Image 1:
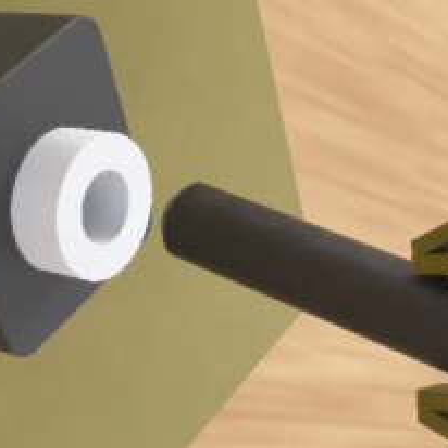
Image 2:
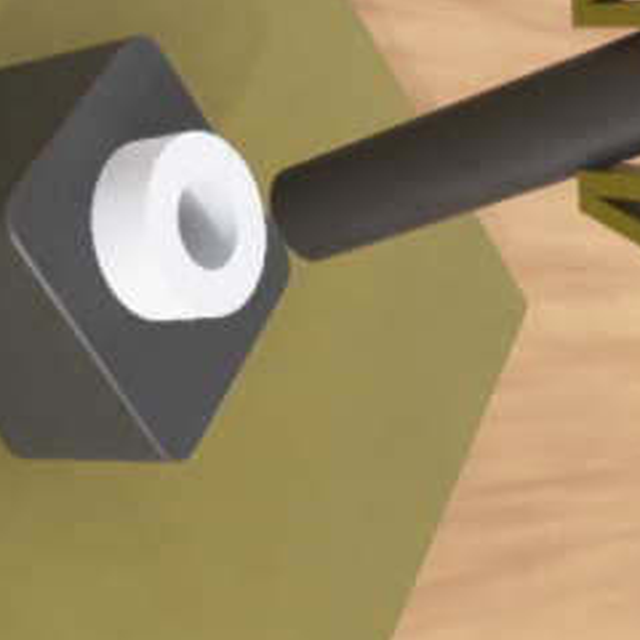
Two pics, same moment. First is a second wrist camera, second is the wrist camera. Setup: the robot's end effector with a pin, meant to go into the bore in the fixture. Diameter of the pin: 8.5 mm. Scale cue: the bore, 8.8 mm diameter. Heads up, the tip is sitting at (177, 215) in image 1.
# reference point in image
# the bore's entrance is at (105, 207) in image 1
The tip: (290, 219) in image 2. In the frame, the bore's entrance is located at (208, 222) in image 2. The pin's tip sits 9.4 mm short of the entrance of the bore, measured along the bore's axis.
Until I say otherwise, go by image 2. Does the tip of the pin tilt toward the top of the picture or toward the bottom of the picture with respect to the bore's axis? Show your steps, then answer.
Tip at (290, 219)
30 mm back along its center line: (599, 108)
If it were straight, that would be at (622, 180)
The difference has a component of 75.3 px toward the top of the picture
At about 13.63 px/mm, that's 75.3 / 13.63 = 5.5 mm
Its tail end leans asin(5.5 / 30) = 11° that way, so its tip points toward the bottom of the picture
So: down
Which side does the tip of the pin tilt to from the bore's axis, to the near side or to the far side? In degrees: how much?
1° to the far side
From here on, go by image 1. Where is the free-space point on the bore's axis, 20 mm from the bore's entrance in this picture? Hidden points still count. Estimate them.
(262, 234)
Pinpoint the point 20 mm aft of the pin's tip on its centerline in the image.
(342, 281)
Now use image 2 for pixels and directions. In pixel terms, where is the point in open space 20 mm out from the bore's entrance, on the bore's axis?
(396, 200)
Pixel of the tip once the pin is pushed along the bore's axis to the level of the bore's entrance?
(206, 228)
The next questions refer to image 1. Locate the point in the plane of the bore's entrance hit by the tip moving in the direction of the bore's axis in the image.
(108, 203)
